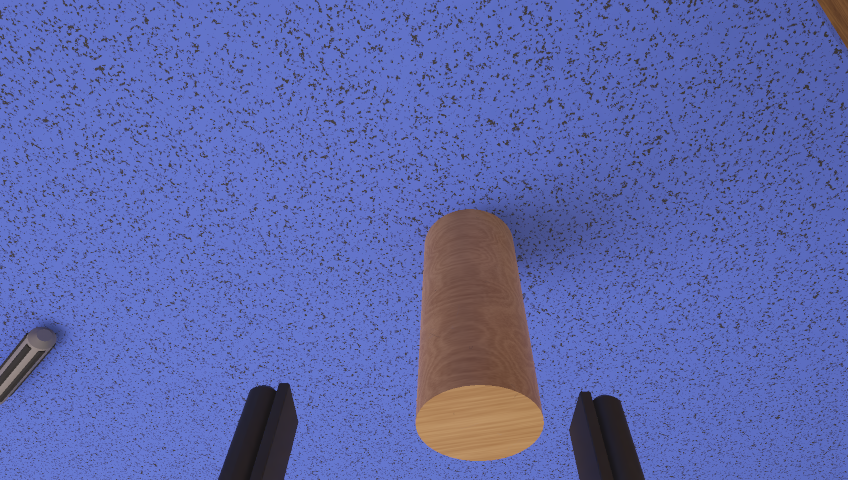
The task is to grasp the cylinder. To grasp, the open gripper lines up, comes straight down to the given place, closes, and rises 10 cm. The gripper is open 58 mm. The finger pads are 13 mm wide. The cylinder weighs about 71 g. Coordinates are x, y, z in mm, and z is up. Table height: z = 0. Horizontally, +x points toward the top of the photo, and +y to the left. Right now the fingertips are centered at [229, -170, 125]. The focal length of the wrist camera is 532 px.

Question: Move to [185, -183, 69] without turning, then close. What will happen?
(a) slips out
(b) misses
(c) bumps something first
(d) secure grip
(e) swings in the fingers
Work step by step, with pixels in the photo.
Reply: Open fingertips: [387, 345] and [558, 350]
Their height above the table: 69 mm
Way in: clear.
The fingers overlap it by 24 mm from their tips.
Width at the pads: 39 mm
Once gripped, the pads press on it about 10° from head-on.
Weight: about 71 g
Center of mass: [473, 319], 9 mm horizontally from the middle of where it's gripped
The pads can hold that.
Answer: d

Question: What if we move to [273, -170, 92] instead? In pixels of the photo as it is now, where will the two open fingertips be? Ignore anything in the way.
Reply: [299, 140] and [578, 145]

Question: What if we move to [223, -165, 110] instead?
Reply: [291, 363] and [534, 370]
